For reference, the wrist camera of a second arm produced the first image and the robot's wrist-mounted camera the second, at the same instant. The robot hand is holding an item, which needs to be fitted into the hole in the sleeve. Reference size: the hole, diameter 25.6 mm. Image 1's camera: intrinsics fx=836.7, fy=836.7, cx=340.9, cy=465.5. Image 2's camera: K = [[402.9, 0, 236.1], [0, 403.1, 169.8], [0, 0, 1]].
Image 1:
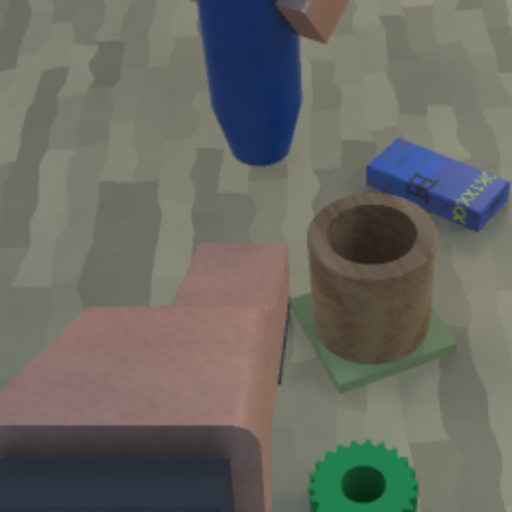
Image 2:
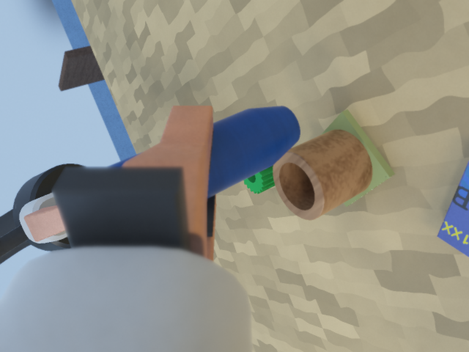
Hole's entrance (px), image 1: (371, 233)
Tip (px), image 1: (260, 147)
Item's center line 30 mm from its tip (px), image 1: (251, 47)
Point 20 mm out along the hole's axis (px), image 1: (372, 173)
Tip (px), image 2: (286, 125)
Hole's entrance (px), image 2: (296, 186)
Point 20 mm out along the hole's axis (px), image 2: (264, 202)
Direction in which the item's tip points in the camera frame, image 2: [0.81, -0.39, 0.44]
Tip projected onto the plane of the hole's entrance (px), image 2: (306, 117)
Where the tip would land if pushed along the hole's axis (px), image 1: (264, 180)

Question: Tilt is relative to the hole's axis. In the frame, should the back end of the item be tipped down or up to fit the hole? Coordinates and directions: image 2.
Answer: up

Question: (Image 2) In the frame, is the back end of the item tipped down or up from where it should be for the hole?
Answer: down

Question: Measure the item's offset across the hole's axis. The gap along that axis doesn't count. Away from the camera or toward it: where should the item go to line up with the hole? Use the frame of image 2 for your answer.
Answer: Away from it

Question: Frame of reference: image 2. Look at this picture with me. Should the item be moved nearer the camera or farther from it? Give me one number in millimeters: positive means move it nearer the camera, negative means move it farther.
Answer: -29.6 mm

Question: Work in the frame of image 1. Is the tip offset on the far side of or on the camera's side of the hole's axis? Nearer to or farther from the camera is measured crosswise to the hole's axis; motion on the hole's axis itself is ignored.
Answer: Far side
